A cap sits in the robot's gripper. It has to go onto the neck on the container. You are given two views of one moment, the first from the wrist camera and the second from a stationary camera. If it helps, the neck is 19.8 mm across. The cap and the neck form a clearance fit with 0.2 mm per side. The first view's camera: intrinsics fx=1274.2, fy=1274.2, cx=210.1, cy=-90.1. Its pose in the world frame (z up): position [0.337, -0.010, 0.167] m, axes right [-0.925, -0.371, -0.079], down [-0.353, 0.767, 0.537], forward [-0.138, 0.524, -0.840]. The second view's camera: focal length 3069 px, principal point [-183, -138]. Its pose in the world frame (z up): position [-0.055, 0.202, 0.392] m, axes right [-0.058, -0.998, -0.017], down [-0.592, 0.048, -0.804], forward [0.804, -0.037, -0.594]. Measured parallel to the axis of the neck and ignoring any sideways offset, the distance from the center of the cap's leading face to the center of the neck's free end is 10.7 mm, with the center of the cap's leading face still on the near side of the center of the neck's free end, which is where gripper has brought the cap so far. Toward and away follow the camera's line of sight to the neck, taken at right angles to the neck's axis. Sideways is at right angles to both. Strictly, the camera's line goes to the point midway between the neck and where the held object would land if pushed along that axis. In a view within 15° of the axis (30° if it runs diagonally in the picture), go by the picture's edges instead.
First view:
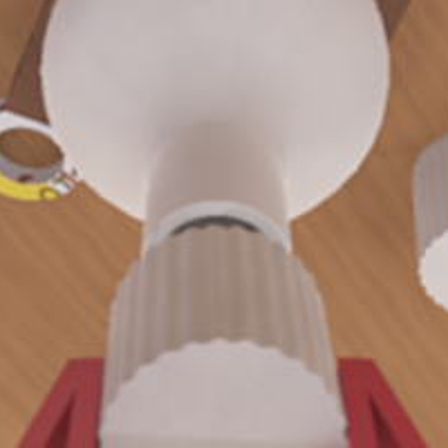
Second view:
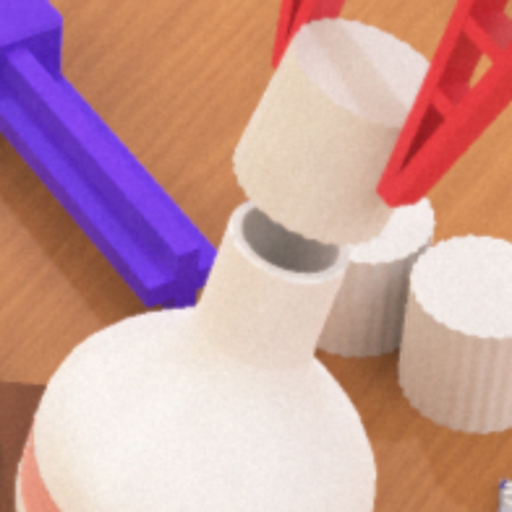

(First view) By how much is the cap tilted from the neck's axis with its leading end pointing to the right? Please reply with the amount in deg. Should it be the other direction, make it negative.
-1
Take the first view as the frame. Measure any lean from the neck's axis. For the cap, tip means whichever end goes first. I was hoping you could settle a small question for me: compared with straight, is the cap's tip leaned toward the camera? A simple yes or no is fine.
No
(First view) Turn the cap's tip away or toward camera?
toward
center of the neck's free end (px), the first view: [216, 267]
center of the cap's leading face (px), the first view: [217, 321]
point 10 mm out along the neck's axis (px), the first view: [217, 318]
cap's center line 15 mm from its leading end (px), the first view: [220, 397]
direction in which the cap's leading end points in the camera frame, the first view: [-0.02, -0.24, 0.97]
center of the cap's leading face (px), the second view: [309, 188]
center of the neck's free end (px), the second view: [290, 237]
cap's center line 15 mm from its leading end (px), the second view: [348, 117]
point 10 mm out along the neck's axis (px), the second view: [308, 191]
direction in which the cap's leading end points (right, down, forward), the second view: [-0.31, 0.79, 0.53]
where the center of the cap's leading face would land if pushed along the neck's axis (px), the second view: [290, 237]
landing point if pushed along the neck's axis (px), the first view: [216, 267]
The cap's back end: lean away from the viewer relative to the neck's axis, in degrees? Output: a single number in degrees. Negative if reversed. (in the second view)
5
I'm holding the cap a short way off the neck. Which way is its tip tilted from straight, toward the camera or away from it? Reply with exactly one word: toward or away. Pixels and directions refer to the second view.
toward
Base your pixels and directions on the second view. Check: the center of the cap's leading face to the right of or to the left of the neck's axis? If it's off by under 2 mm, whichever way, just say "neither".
neither
